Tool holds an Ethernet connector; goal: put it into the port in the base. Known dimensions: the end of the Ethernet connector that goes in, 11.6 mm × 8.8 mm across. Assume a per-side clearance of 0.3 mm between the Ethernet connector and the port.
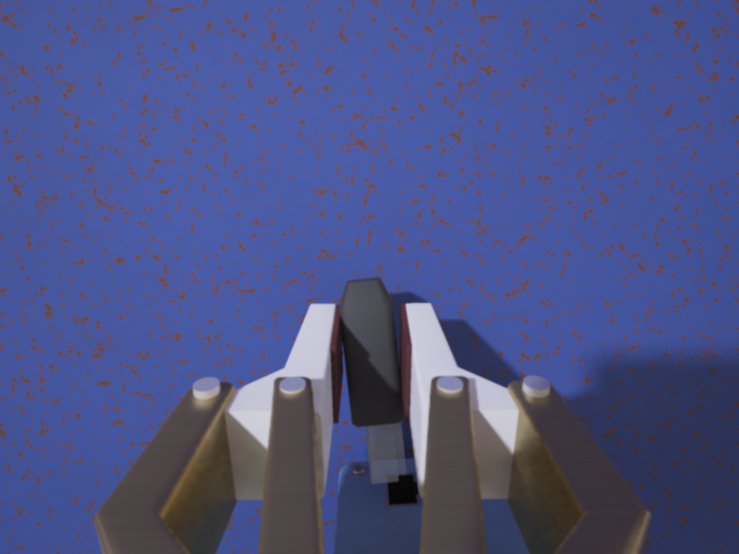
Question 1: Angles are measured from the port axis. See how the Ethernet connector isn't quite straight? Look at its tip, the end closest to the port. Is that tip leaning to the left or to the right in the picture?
Right

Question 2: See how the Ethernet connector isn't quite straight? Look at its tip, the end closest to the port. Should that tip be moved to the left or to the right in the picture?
Left

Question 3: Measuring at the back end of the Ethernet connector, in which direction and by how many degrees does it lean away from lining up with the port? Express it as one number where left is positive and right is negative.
+3°

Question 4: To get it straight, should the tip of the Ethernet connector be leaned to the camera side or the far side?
Lean it 9° to the far side.

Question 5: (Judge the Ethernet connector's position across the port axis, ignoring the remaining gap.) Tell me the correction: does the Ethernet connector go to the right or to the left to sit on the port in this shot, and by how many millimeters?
To the right, 4 millimeters

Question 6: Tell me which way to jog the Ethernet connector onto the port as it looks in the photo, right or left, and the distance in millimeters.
Right, 4 millimeters

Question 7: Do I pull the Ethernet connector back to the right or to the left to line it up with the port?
right

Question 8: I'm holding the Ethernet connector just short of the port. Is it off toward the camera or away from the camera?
It's off toward the camera.

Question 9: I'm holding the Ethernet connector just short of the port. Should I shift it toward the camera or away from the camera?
I should shift it away from the camera.

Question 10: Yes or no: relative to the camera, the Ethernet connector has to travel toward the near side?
No
